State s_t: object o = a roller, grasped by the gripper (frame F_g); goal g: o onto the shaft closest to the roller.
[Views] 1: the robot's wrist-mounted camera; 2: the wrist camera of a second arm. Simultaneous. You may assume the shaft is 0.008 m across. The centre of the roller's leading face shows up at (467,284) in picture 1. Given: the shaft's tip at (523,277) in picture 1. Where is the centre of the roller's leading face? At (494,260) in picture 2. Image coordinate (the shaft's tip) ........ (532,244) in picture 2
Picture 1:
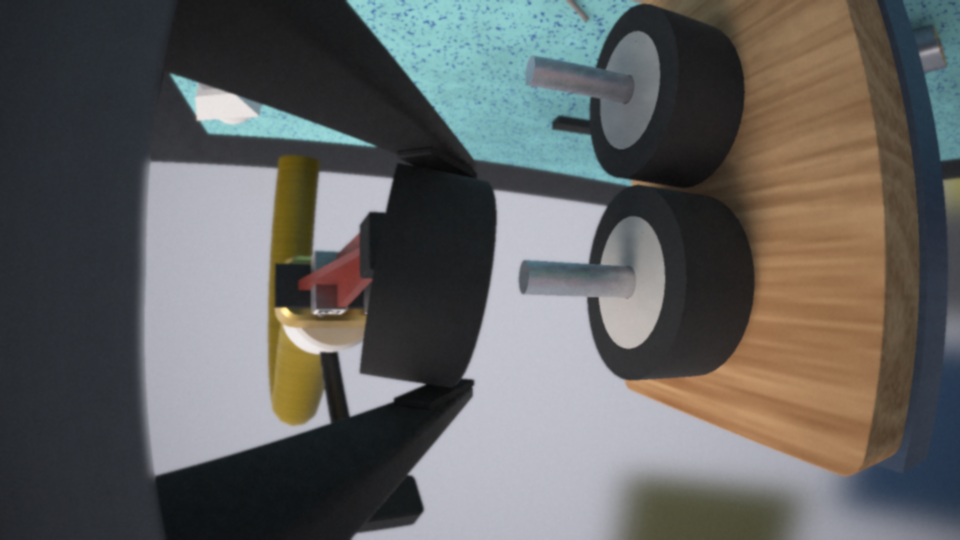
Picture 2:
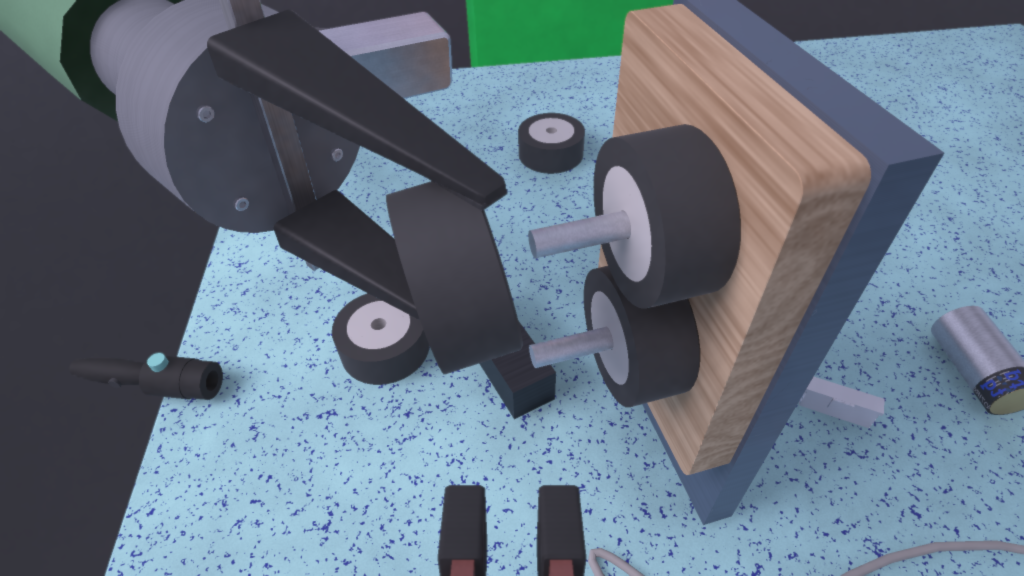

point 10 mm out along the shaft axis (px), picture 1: (481,274)
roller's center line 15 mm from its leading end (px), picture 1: (405,272)
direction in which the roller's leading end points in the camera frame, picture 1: [0.96, 0.18, 0.20]
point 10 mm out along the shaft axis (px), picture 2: (497,251)
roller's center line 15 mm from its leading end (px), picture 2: (440,277)
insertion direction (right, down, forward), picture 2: [0.96, -0.22, 0.17]
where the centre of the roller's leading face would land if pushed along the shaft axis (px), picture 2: (538,251)
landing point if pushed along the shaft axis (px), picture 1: (516,286)

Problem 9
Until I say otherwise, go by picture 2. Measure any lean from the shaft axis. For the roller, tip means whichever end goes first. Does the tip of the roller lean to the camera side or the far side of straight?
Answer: It leans to the camera side, by 5°.

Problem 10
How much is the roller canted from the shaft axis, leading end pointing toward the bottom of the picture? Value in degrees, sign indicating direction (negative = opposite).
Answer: -5

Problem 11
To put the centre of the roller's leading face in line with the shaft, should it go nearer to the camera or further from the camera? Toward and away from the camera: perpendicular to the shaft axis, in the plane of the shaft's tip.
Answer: further

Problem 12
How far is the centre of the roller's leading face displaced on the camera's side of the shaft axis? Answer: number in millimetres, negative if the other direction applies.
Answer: 5.4

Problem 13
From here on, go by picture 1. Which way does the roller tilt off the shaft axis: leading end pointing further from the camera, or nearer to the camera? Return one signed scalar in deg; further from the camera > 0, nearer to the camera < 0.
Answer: 0

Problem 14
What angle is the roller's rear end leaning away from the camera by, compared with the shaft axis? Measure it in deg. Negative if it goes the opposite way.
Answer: 0
